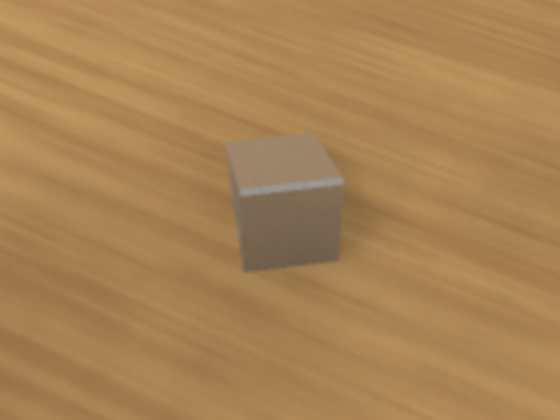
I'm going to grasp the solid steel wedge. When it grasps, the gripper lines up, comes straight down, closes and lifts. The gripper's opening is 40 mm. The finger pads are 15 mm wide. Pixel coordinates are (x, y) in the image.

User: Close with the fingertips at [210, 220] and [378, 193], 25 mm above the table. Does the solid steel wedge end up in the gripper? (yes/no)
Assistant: yes
